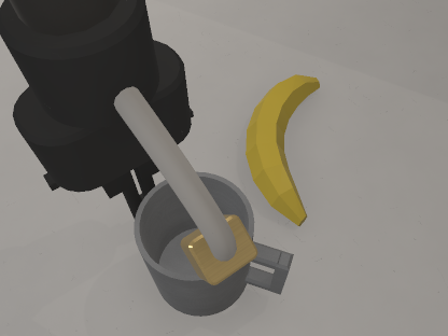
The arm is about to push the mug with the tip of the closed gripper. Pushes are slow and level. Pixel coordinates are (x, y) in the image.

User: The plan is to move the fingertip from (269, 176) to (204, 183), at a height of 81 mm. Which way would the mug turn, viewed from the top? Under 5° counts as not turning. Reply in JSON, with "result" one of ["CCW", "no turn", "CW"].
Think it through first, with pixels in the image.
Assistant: In the image, it goes mostly left.
The center of mass is at (206, 254). Projected to the push's height, it's at (203, 228).
The push's line passes above the center of mass.
Pushing left, above the center of mass, turns it counterclockwise.
Answer: {"result": "CCW"}
